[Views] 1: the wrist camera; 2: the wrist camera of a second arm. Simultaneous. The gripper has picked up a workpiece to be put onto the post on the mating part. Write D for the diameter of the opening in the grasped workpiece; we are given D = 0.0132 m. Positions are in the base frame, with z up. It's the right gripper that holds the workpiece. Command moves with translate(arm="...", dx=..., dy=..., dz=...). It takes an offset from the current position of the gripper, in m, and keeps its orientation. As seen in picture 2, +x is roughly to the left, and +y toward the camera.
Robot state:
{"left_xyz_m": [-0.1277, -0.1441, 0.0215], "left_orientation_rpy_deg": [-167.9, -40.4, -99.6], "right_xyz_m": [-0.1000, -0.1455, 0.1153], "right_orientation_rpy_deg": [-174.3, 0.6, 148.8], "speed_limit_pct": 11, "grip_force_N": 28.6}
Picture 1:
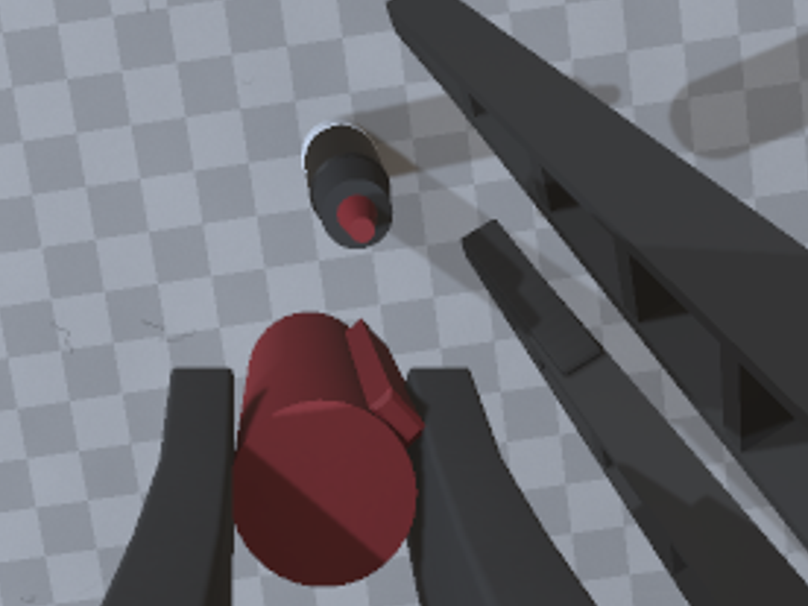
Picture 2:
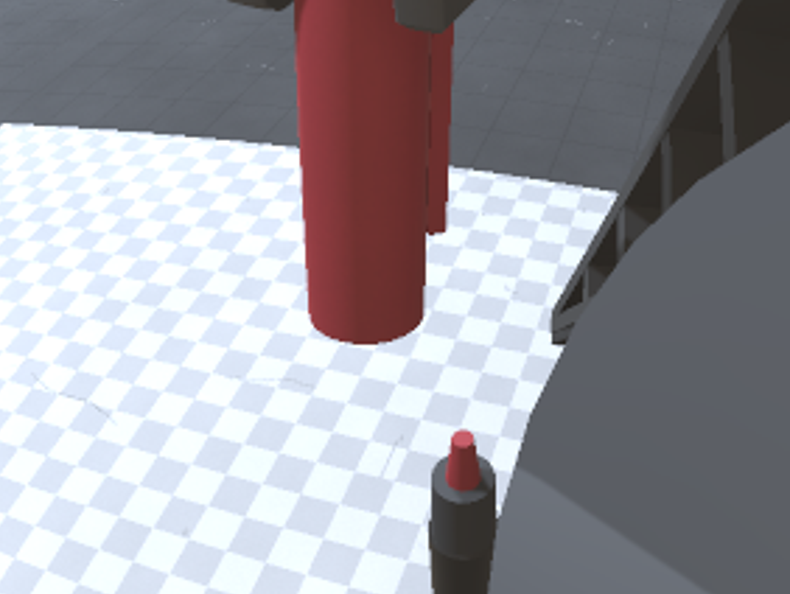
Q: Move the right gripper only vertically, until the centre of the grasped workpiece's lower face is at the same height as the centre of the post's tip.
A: translate(arm="right", dx=0.0000, dy=0.0000, dz=-0.0323)
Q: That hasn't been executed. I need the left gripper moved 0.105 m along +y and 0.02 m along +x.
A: translate(arm="left", dx=0.0200, dy=0.1050, dz=0.0000)
